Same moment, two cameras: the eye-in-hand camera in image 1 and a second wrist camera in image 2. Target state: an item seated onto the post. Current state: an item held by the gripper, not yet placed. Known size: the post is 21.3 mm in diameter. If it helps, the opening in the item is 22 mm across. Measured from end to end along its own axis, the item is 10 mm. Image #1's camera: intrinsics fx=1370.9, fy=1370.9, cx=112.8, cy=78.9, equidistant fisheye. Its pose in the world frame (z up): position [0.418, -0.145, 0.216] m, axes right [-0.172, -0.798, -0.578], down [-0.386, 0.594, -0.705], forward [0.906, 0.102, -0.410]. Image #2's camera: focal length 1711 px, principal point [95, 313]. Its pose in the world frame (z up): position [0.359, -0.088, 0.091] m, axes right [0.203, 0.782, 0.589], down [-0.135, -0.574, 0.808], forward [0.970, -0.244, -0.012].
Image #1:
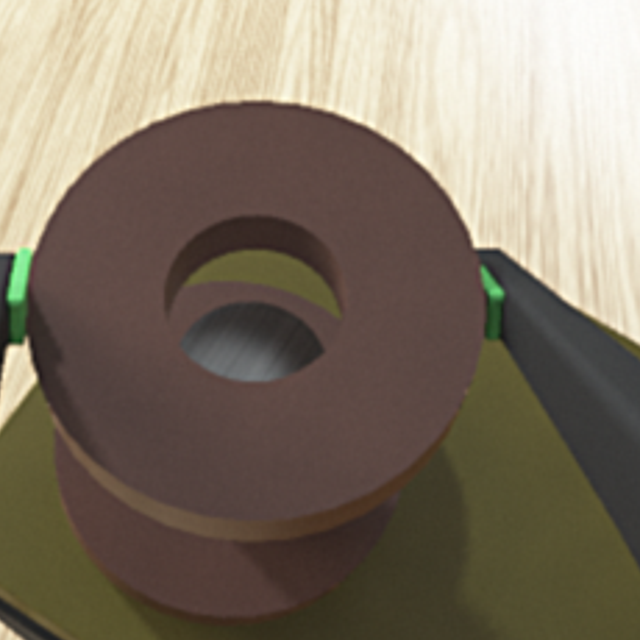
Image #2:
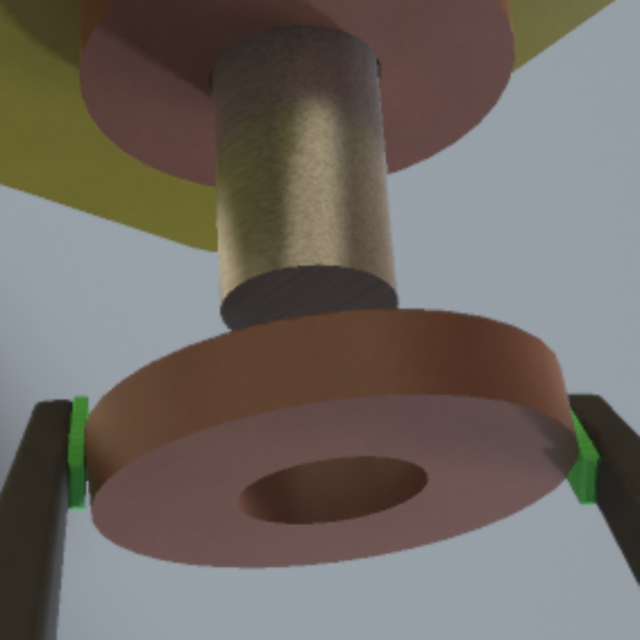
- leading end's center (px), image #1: [254, 327]
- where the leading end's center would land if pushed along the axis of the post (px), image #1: [245, 361]
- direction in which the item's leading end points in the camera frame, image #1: [0.09, 0.55, 0.83]
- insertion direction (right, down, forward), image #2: [0.00, -0.88, 0.47]
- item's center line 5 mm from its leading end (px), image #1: [255, 312]
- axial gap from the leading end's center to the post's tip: 12.9 mm
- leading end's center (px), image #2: [319, 413]

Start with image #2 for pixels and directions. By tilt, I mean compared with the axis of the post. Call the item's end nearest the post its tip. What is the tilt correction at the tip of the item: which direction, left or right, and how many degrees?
Right, 4.9°

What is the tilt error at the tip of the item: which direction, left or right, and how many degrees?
Left, 4.9°

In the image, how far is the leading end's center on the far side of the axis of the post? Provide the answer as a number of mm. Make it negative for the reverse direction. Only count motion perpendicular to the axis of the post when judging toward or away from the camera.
1.9
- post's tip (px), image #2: [309, 308]

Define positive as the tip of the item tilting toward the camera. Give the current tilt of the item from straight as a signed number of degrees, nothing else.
2.9
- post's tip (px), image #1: [251, 374]
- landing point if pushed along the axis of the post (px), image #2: [313, 315]
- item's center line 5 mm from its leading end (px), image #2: [326, 452]
